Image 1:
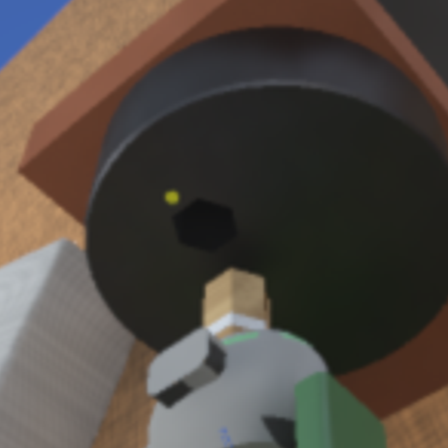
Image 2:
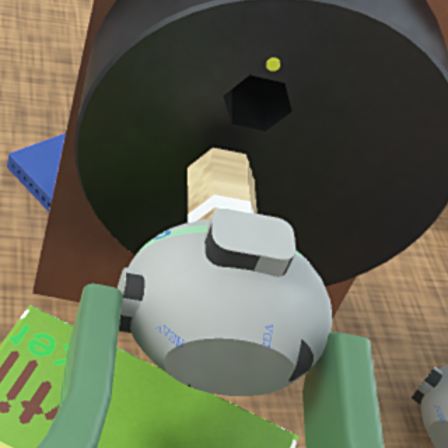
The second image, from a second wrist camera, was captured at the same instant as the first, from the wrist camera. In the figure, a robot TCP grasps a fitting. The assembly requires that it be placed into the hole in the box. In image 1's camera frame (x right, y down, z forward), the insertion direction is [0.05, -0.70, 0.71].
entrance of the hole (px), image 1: [205, 226]
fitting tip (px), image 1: [237, 293]
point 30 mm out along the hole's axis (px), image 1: [197, 358]
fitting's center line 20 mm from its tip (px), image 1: [237, 378]
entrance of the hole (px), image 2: [257, 103]
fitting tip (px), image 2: [221, 172]
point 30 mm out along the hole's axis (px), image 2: [261, 241]
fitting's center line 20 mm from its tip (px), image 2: [225, 263]
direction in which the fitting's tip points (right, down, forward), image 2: [0.02, -0.70, 0.72]
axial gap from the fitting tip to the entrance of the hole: 4.7 mm
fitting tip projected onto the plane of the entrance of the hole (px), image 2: [221, 153]
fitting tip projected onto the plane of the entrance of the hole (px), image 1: [237, 274]
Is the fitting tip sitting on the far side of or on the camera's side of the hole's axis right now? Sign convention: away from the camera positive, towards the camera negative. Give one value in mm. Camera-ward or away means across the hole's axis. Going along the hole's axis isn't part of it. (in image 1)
9.9
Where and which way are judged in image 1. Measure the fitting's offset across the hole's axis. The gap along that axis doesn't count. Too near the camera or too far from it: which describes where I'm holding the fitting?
Too far from it.
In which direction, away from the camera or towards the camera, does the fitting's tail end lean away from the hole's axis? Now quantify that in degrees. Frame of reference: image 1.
2.2 deg towards
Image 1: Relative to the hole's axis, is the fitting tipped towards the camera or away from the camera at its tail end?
towards
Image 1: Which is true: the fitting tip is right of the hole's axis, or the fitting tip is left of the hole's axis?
right
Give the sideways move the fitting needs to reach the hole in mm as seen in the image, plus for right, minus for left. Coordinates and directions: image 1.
-5.5 mm
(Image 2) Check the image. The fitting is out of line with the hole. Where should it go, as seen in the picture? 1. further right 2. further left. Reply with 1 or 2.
1
